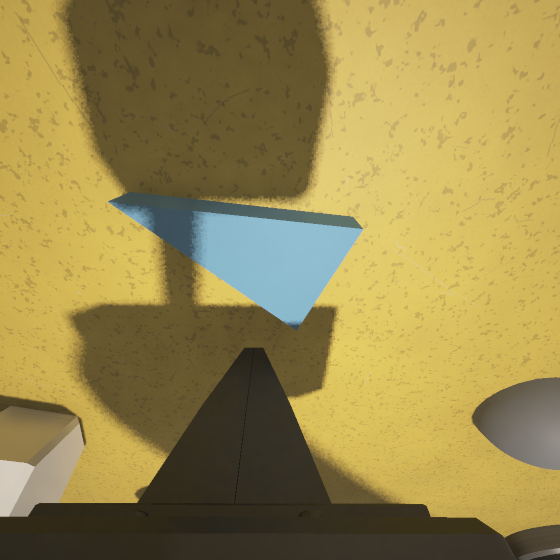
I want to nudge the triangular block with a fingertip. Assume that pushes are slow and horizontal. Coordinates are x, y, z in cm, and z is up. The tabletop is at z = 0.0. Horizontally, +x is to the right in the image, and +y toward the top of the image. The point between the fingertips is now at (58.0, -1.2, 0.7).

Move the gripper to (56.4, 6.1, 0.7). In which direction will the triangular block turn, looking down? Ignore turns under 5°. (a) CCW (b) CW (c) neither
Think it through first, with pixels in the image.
The push goes from (254, 353) to (184, 181).
In the image, it goes mostly up.
The center of mass is at (263, 253).
The push's line passes left of the center of mass.
Pushing up, left of the center of mass, turns it clockwise.
Answer: b

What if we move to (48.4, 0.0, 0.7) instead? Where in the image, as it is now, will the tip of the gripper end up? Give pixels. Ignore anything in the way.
(25, 334)

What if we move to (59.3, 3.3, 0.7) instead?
(286, 266)

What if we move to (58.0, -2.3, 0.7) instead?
(255, 369)

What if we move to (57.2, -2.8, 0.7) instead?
(241, 377)
